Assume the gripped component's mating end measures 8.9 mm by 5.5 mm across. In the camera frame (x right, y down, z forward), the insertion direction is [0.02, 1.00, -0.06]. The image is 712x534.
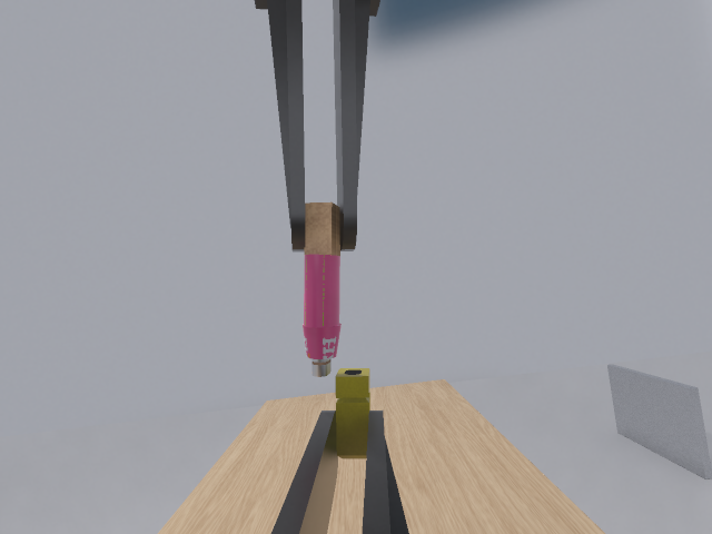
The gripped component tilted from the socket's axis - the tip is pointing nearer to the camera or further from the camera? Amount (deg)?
Further, 3°
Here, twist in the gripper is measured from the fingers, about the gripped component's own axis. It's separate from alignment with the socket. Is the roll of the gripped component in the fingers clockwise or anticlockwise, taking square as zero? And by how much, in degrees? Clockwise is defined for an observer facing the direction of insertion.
Clockwise, 20°
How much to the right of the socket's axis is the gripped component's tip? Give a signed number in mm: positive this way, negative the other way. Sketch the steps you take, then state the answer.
Tip at (321, 373), socket at (353, 372)
Gap along the axis ≈ 0.3 mm
Pushed straight in, it lands at (321, 374)
Its miss has a component of 31.9 px to the left
Scale that way ≈ 2.88 px/mm
Offset = 31.9 / 2.88 = 11.1 mm
So: -11.1
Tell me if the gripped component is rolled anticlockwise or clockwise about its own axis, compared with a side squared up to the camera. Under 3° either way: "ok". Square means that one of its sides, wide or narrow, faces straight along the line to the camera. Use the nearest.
Clockwise
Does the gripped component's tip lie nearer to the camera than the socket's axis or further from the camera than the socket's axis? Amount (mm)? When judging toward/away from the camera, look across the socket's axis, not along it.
Nearer, 3.0 mm
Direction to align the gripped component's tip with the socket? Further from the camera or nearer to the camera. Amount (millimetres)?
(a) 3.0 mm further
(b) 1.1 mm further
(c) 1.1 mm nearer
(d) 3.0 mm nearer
a
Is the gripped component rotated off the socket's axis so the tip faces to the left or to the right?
Left
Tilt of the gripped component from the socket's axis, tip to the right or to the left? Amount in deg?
Left, 2°
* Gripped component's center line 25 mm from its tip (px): (322, 300)
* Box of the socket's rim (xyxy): [344, 369, 361, 374]
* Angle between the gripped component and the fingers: 3°
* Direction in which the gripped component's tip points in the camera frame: [-0.01, 1.00, -0.02]
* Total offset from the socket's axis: 11.5 mm
